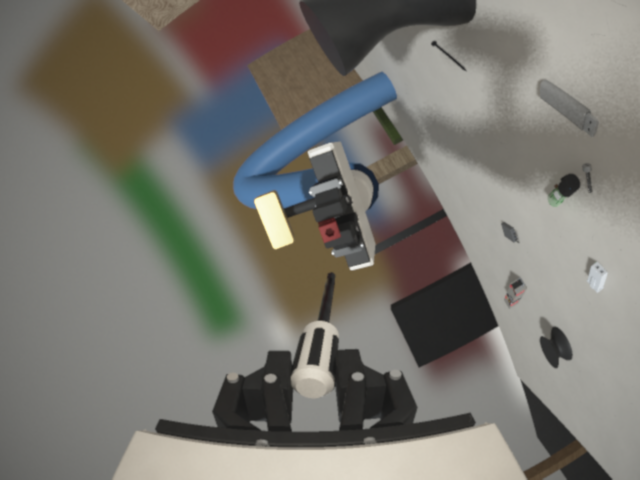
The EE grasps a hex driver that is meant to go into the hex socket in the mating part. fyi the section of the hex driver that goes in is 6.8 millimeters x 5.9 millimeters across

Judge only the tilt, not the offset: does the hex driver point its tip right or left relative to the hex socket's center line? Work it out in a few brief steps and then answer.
Tip at (331, 275)
50 mm back along its center line: (325, 312)
If it were straight, that would be at (336, 307)
The difference has a component of 11.9 px left
At about 1.71 px/mm, that's 11.9 / 1.71 = 7.0 mm
Its rear end leans asin(7.0 / 50) = 8° that way, so its tip points right
So: Right
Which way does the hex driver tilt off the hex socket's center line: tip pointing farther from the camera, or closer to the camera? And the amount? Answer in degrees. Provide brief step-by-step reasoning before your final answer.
Tip at (331, 275)
50 mm back along its center line: (325, 312)
If it were straight, that would be at (336, 307)
The difference has a component of 3.3 px farther from the camera
At about 1.48 px/mm, that's 3.3 / 1.48 = 2.2 mm
Its rear end leans asin(2.2 / 50) = 3° that way, so its tip points closer to the camera
So: Closer, 3°
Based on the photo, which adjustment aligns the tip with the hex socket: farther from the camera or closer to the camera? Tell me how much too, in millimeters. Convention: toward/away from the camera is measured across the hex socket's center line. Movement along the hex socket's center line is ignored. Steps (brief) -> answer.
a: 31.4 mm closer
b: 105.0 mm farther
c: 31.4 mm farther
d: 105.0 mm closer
Tip at (331, 275), hex socket at (329, 232)
Gap along the axis ≈ 4.1 mm
Pushed straight in, it lands at (331, 273)
Its miss has a component of 40.8 px farther from the camera
Scale that way ≈ 1.3 px/mm
Offset = 40.8 / 1.3 = 31.4 mm
So: a
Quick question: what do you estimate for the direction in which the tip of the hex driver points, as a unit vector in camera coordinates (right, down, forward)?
[0.11, -0.33, 0.94]
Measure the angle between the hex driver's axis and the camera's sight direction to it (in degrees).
26°
